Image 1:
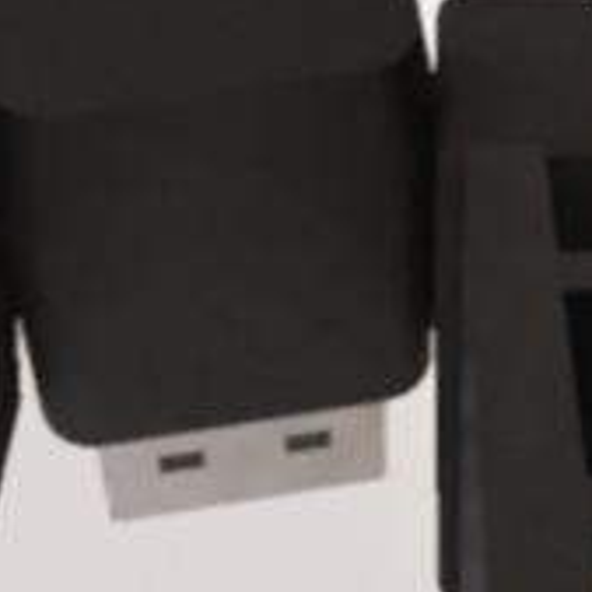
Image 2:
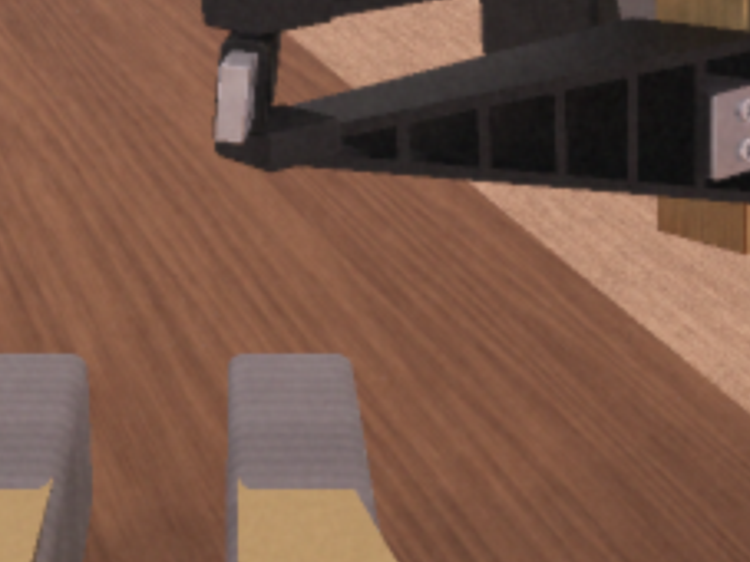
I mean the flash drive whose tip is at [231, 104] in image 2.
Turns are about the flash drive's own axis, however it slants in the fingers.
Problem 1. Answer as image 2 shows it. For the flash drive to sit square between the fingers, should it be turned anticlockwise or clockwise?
Anticlockwise
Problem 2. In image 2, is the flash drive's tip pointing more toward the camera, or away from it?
Toward
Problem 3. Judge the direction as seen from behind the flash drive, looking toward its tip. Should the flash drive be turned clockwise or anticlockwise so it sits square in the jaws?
Clockwise
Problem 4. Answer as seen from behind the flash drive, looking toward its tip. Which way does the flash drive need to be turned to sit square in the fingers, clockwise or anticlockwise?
Clockwise
